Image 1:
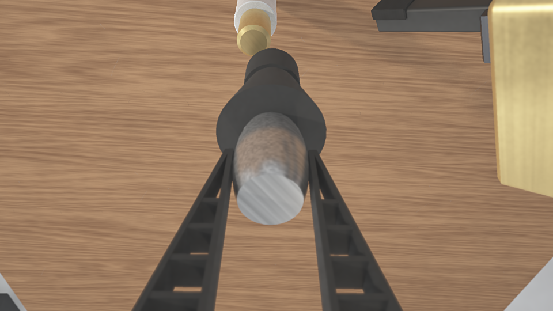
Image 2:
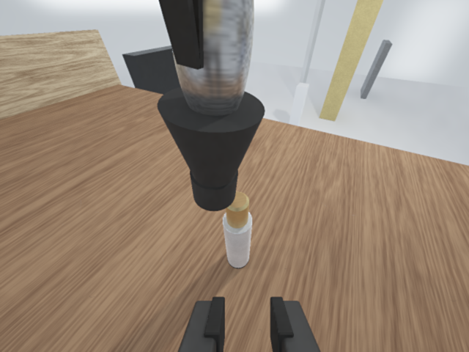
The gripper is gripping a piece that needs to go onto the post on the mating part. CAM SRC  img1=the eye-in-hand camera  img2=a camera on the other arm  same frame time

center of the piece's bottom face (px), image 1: (272, 73)
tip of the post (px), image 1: (253, 42)
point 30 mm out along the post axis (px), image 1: (251, 68)
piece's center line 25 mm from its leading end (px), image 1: (271, 93)
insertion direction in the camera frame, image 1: [-0.01, -0.65, 0.76]
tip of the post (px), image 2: (236, 199)
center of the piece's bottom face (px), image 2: (214, 193)
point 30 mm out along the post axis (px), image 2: (236, 171)
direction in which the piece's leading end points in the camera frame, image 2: [-0.11, 0.70, 0.70]
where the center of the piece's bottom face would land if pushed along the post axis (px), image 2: (216, 204)
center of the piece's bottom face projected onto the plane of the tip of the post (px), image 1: (272, 62)

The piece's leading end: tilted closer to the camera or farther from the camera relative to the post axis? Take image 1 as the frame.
farther

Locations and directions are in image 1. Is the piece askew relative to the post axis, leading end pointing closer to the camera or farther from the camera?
farther

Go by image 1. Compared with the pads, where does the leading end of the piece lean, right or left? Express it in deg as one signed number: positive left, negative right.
0.0

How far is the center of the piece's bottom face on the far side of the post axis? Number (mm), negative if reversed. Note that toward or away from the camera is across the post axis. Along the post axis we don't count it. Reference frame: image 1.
+11.8

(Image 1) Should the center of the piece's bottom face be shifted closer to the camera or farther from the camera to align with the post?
closer

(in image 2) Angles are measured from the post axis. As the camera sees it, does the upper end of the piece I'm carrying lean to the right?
Yes
